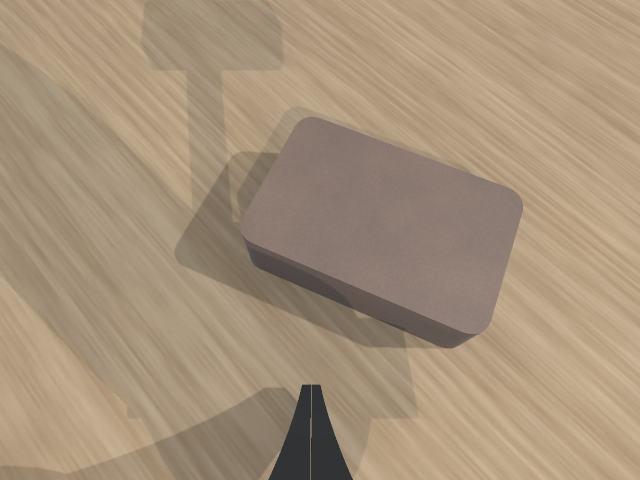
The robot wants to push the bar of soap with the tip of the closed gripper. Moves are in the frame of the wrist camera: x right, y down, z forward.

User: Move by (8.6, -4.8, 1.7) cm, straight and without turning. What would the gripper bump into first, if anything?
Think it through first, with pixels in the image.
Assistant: Path of the gripper's tip: (311, 399) to (545, 251)
Height above the table: 0.7 cm to 1.1 cm
After 3.7 cm, a finger hits the bar of soap at (415, 324).
Answer: The bar of soap

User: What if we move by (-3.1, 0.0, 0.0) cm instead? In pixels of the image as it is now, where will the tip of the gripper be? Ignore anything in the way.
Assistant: (217, 399)
